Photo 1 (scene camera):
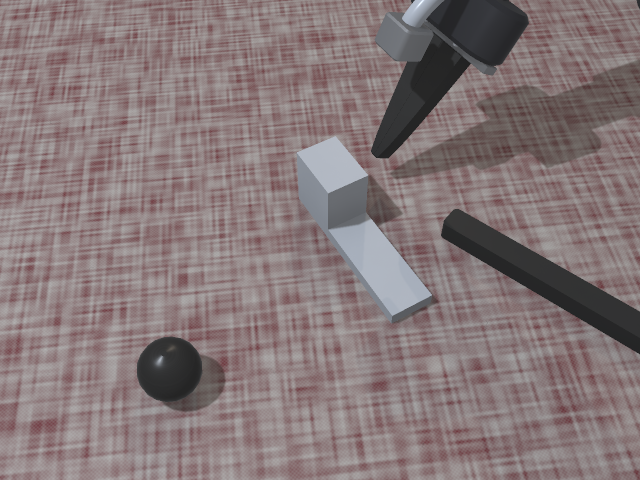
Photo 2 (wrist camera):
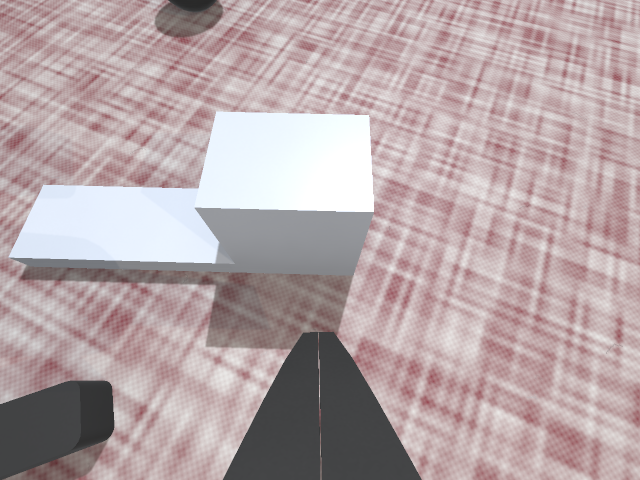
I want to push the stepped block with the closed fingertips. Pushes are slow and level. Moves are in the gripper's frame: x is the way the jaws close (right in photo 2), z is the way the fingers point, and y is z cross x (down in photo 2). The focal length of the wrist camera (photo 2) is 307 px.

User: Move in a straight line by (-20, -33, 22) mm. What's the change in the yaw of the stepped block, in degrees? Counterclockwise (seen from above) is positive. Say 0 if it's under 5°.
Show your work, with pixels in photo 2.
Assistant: The push goes from (318, 351) to (259, 234).
In photo 2, it goes mostly up.
The center of mass is at (247, 212). Projected to the push's height, it's at (244, 205).
The push's line passes through the center of mass.
Pushing up, through the center of mass, slides it with almost no turn.
Answer: 0

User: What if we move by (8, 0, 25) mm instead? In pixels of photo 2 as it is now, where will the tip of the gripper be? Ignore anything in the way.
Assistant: (339, 317)

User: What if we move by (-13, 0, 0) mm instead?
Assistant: (274, 352)

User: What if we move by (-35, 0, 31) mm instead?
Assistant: (231, 313)

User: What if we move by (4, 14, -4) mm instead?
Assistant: (333, 401)

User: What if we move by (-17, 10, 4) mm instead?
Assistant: (264, 375)

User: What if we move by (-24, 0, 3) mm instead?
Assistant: (240, 348)
